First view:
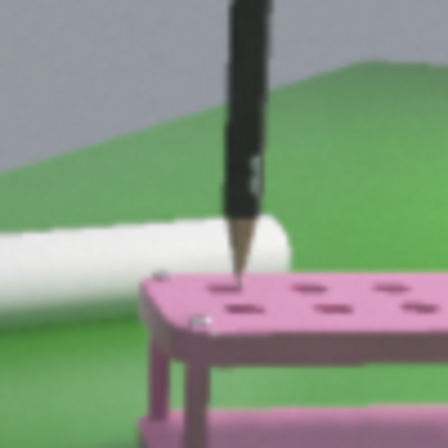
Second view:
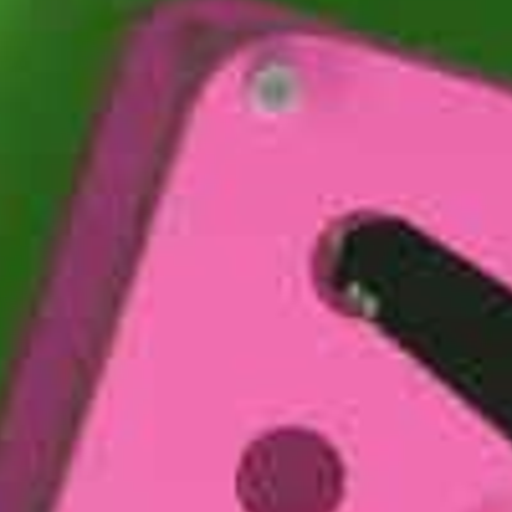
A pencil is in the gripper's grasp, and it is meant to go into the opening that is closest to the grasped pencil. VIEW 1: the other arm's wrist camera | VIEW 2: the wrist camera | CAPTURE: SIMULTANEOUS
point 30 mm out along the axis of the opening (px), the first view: (251, 152)
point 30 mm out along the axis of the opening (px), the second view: (488, 361)
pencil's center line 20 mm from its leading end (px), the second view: (407, 286)
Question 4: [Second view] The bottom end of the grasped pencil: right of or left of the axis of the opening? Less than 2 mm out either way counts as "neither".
left
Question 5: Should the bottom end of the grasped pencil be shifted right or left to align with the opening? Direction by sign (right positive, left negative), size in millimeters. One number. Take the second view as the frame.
3.8
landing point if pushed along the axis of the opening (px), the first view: (237, 315)
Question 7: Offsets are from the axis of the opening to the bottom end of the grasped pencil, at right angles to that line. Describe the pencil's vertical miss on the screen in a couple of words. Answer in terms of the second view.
Too far up
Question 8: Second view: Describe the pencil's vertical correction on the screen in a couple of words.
Move it down
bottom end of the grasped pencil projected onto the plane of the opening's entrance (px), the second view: (318, 219)
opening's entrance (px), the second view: (365, 265)
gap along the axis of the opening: 5.0 mm
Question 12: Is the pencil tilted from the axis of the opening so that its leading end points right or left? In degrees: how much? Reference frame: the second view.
0°
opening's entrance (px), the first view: (243, 309)
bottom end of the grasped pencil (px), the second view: (334, 232)
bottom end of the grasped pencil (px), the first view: (238, 289)
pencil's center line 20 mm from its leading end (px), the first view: (243, 183)
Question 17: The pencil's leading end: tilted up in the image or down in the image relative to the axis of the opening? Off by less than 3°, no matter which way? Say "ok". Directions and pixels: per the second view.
ok
